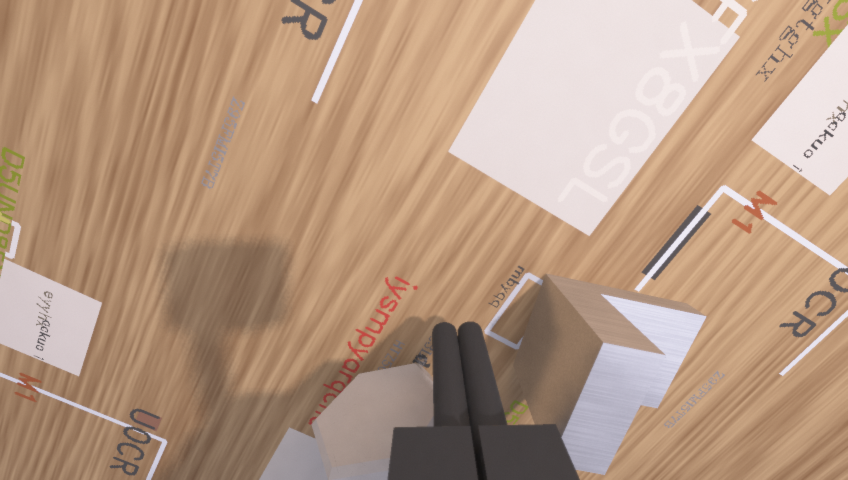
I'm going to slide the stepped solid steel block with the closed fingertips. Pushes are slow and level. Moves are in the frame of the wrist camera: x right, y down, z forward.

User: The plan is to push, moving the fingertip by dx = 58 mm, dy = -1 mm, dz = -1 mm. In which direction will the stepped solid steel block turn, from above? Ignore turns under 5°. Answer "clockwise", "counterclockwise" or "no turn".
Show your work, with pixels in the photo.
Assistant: The push goes from (457, 338) to (583, 337).
In the photo, it goes mostly right.
The center of mass is at (591, 355). Projected to the push's height, it's at (599, 366).
The push's line passes above the center of mass.
Pushing right, above the center of mass, turns it clockwise.
Answer: clockwise
